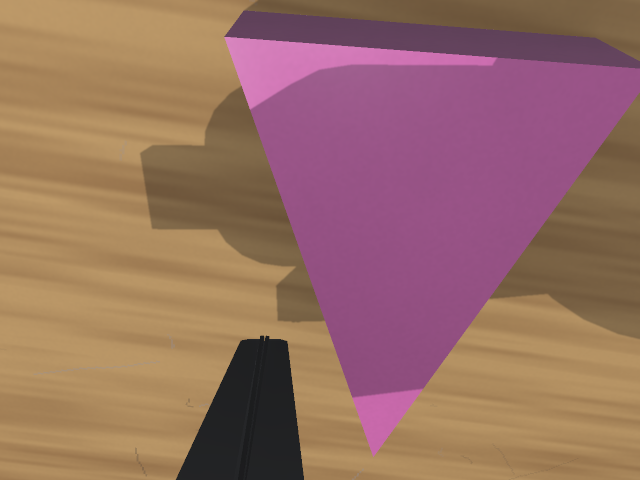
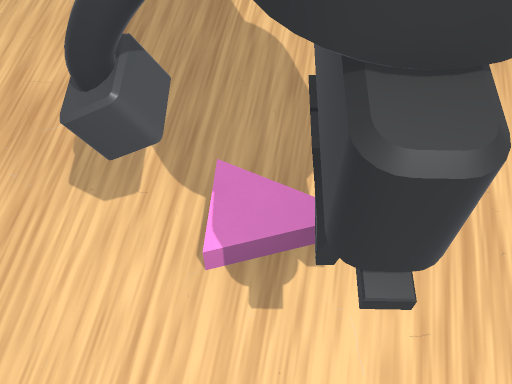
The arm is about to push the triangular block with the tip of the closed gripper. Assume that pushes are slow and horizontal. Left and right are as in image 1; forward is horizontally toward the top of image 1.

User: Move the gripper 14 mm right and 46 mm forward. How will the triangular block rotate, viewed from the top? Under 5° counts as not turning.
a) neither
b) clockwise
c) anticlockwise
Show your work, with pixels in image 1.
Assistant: The push goes from (265, 353) to (358, 79).
In image 1, it goes mostly up.
The center of mass is at (405, 196). Projected to the push's height, it's at (406, 202).
The push's line passes left of the center of mass.
Pushing up, left of the center of mass, turns it clockwise.
Answer: b

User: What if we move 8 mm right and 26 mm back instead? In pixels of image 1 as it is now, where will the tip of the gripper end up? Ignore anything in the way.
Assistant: (316, 460)

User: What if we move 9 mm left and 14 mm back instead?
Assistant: (221, 414)
